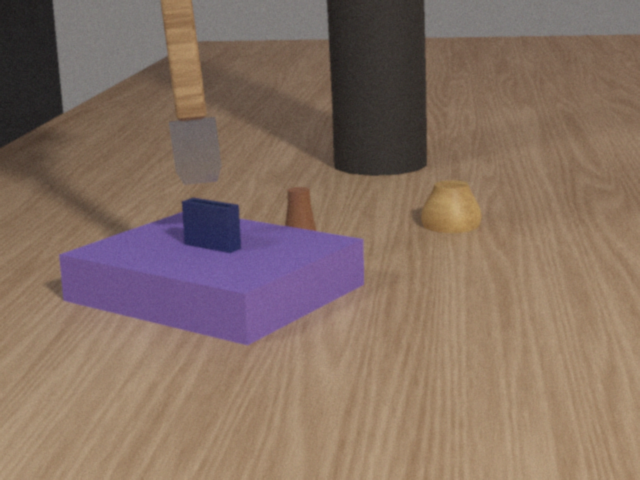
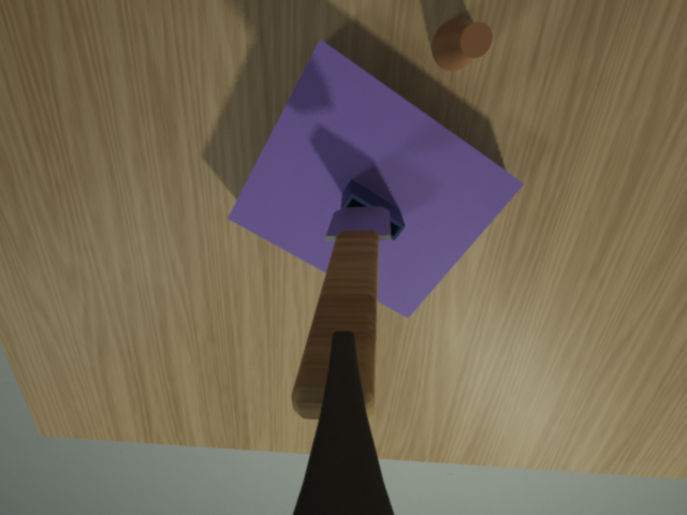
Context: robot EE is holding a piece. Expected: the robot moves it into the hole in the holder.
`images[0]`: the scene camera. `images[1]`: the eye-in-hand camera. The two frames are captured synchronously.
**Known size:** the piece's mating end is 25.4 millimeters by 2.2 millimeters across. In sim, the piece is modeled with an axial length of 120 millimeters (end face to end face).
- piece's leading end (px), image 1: x=200, y=183
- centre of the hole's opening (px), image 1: x=210, y=202
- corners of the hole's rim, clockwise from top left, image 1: x=186, y=200, x=193, y=198, x=233, y=204, x=227, y=207
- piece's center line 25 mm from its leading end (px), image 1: x=194, y=138
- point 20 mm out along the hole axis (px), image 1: x=207, y=167
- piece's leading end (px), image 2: x=362, y=208
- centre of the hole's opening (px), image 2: x=373, y=217
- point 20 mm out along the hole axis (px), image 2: x=375, y=232
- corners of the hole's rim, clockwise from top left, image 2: x=352, y=198, x=399, y=227, x=393, y=235, x=346, y=207
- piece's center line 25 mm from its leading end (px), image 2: x=359, y=227
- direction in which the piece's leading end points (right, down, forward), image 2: [0.10, -0.45, 0.89]
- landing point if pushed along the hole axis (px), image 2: x=362, y=202
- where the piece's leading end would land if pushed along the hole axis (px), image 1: x=201, y=199
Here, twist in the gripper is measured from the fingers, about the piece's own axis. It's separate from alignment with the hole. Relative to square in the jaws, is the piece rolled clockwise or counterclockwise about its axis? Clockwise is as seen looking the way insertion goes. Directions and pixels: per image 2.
counterclockwise
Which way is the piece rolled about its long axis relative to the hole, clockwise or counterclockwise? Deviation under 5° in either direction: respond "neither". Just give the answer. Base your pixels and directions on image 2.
counterclockwise
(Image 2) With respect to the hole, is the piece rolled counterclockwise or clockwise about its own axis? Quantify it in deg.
35° counterclockwise
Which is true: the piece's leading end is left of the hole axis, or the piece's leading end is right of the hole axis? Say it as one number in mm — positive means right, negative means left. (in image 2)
-4.8
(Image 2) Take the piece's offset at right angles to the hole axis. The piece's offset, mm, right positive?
-4.8 mm
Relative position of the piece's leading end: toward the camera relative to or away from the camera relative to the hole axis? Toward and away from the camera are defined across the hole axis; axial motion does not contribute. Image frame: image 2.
toward
